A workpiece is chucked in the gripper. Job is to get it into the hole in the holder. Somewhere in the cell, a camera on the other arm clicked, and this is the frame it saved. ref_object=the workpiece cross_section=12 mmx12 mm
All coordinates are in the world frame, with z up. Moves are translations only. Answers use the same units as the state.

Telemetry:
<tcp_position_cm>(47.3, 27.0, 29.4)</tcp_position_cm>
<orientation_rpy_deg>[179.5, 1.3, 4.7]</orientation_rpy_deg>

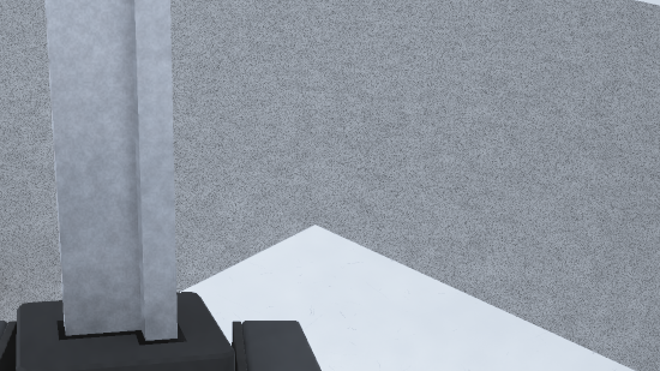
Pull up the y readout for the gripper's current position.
27.0 cm
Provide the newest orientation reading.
[179.5, 1.3, 4.7]
